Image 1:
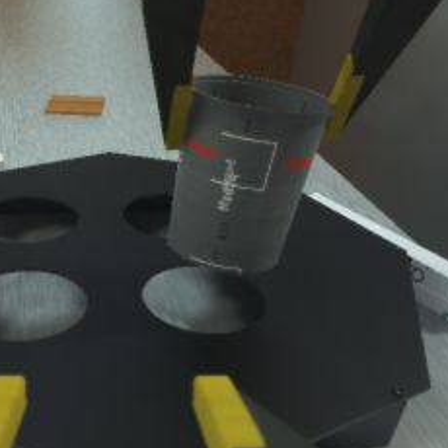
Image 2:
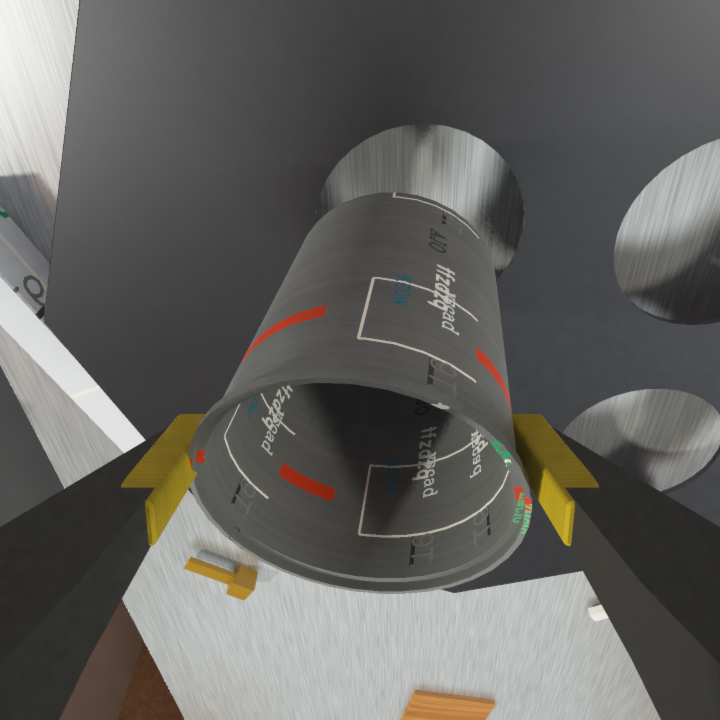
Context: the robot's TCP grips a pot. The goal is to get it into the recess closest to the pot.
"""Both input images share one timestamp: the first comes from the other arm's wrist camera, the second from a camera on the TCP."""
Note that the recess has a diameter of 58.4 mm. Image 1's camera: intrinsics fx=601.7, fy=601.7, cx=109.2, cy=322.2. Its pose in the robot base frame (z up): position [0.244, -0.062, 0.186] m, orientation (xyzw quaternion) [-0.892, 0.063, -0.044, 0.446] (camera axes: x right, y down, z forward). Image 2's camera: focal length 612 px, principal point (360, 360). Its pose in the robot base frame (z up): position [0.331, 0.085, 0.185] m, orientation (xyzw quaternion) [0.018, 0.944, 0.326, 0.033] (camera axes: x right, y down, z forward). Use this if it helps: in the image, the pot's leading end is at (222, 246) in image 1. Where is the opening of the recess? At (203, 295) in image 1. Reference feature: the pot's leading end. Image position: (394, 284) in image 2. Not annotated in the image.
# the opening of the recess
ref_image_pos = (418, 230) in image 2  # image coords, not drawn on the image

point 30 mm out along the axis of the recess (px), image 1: (211, 239)
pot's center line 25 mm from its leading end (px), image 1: (235, 194)
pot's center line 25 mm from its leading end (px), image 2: (382, 347)
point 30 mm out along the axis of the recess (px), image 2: (422, 286)
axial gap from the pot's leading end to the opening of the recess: 24.0 mm
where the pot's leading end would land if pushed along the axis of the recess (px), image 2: (394, 240)
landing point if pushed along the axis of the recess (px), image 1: (215, 290)
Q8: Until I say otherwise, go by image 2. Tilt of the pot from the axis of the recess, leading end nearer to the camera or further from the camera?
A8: nearer
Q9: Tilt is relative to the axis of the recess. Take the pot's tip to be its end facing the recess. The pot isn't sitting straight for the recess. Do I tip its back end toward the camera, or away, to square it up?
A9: Toward
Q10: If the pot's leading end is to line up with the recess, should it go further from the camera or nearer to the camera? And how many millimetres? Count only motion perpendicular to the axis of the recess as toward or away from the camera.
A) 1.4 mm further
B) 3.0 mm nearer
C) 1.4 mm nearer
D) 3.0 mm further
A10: B
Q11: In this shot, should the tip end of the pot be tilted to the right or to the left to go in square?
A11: It should be tilted to the left.
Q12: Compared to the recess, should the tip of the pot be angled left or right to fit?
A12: Left.
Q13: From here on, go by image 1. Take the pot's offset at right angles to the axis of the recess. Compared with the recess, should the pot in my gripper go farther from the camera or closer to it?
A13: It should go closer to the camera.
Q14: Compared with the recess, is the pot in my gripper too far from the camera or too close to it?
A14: It's too far from the camera.
